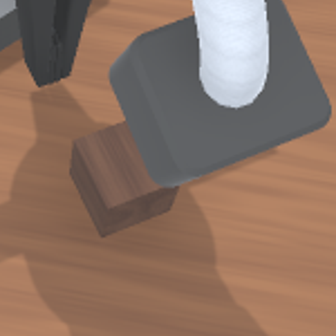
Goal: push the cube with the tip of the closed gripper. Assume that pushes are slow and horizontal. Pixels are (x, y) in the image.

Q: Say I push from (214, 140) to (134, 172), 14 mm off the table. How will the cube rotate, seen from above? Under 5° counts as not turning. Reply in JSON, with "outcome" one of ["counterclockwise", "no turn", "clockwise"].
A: {"outcome": "no turn"}
